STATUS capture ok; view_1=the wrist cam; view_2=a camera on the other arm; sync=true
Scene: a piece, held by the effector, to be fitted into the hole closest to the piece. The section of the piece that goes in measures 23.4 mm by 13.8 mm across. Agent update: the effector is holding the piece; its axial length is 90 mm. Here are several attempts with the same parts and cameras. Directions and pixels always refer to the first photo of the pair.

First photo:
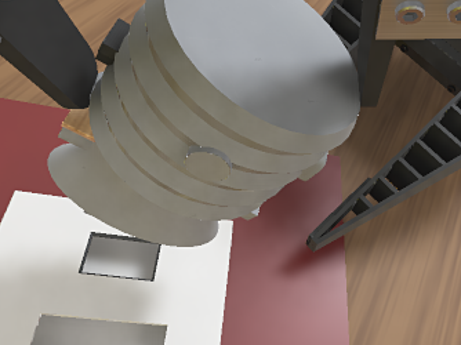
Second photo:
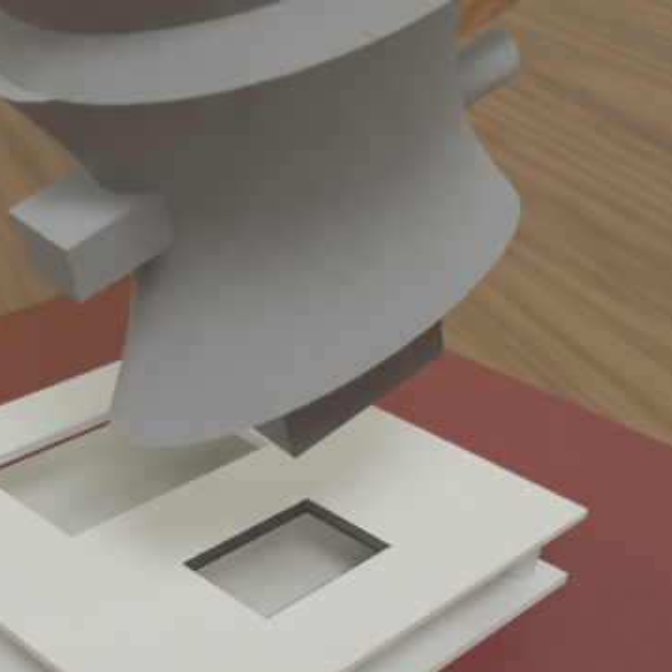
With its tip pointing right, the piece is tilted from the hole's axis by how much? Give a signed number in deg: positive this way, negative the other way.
-19

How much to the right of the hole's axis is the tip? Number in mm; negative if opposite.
1.1

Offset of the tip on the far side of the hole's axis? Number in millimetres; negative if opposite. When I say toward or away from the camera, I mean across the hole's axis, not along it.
3.5
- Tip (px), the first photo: x=126, y=210
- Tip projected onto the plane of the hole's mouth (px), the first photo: x=125, y=246

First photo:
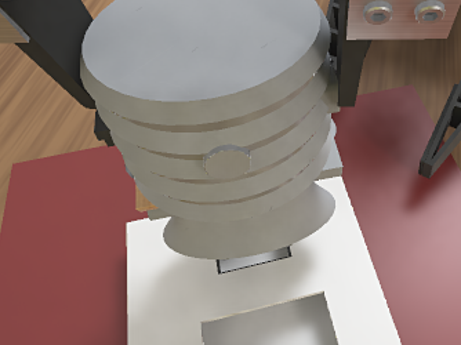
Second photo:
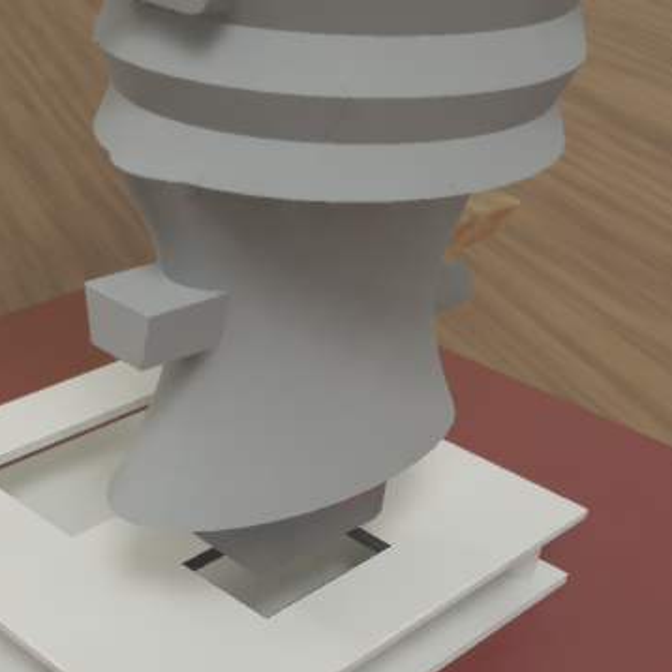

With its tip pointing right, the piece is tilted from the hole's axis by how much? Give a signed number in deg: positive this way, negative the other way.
1

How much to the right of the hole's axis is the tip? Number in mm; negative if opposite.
1.9
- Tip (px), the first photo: x=255, y=235
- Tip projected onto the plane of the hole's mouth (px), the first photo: x=256, y=243

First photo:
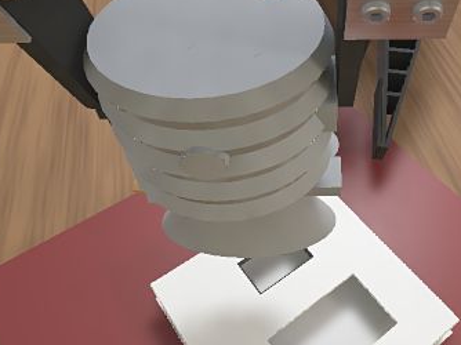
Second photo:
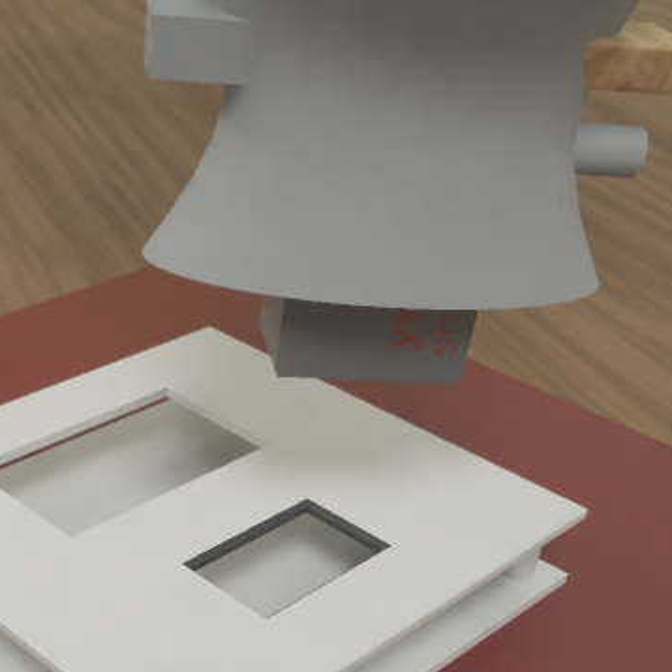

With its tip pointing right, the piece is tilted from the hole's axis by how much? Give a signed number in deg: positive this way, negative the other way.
3

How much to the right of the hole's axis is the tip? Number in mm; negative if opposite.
-7.7

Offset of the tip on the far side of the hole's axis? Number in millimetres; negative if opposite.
-5.1
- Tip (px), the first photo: x=252, y=238
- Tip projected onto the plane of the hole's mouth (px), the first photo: x=256, y=274
